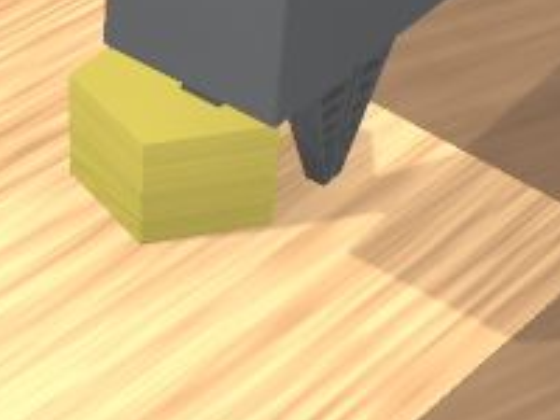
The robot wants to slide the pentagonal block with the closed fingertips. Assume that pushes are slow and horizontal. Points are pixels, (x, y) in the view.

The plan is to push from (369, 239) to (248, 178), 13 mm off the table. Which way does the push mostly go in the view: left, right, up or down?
left

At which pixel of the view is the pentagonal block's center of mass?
(183, 129)

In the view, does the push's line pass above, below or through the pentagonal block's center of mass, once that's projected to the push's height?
Through it

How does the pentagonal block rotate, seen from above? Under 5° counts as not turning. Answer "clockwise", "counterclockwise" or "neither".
neither
